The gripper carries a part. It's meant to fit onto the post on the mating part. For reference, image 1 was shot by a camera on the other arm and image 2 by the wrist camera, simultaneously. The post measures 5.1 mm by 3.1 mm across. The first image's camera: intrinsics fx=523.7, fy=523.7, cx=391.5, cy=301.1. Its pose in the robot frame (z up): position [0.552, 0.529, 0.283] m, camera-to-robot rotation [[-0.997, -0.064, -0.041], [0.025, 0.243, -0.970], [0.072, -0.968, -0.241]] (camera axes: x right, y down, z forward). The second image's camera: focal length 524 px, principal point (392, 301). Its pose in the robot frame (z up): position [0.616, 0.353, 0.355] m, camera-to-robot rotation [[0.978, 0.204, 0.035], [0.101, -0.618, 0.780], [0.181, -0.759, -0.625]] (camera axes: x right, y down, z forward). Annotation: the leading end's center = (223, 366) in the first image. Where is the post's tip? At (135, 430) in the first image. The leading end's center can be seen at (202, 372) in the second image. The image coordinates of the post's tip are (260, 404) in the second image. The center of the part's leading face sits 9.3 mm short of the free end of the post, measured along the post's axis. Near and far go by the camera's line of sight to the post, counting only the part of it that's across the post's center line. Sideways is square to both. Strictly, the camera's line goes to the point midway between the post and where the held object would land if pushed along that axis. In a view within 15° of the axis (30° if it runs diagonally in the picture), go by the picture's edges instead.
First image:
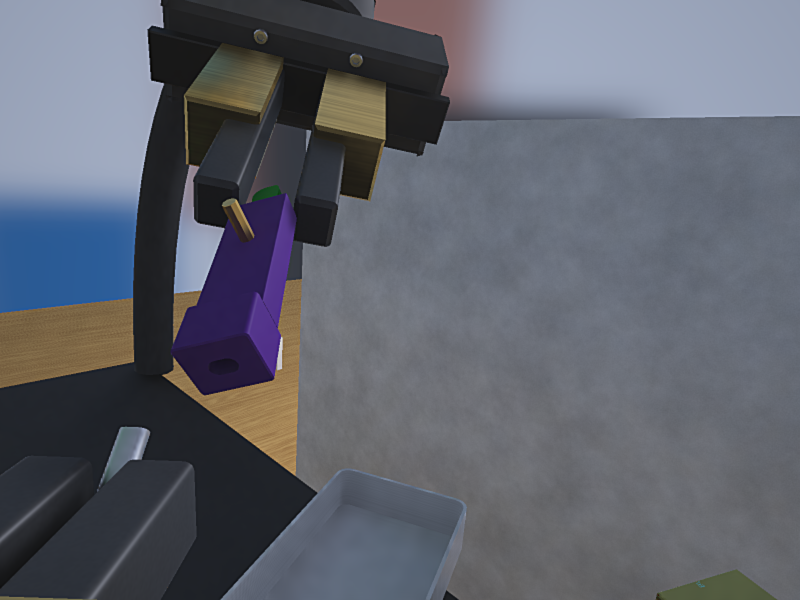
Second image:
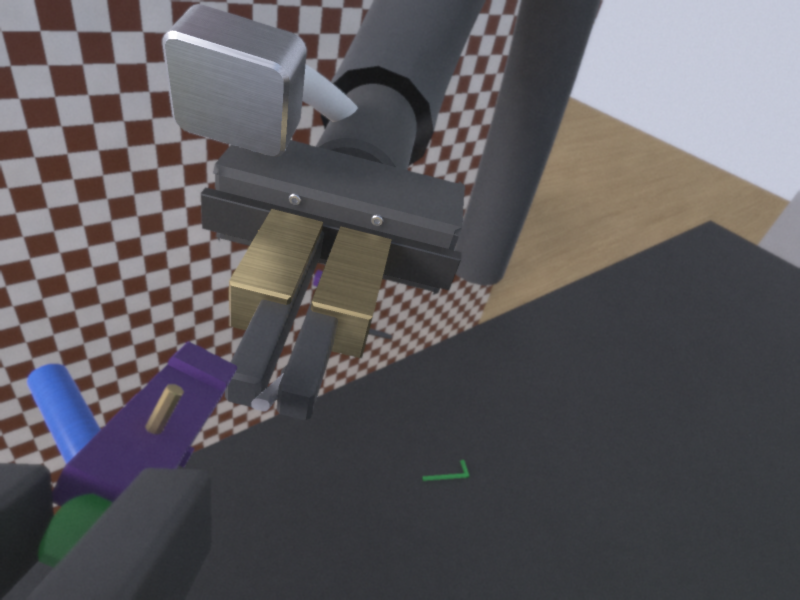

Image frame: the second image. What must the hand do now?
Tilt the part's rear end 14° toward the top of the picture, pivoting on its leading end. Twist it 16° anticlockwise, as seen from its rear end. Shift the part 13 mm to the right and 10 mm toward the bottom of the picture. Then slide it straight on.
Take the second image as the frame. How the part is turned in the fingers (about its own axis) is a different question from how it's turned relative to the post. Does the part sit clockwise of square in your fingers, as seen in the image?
Yes
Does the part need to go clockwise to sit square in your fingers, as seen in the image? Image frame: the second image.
No
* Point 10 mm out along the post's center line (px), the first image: (152, 380)
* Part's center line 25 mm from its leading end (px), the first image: (246, 280)
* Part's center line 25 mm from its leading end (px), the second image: (166, 418)
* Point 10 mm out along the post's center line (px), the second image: (251, 413)
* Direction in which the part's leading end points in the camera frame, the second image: [-0.04, -0.25, 0.97]
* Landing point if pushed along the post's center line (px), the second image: (214, 367)
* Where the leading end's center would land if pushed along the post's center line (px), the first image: (210, 416)
